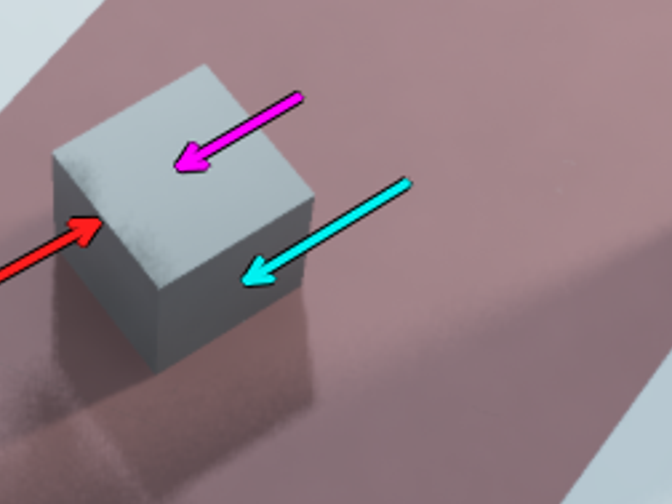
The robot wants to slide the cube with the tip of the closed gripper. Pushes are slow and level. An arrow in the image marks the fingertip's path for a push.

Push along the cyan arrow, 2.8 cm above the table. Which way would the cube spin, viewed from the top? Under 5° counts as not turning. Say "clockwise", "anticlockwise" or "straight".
clockwise
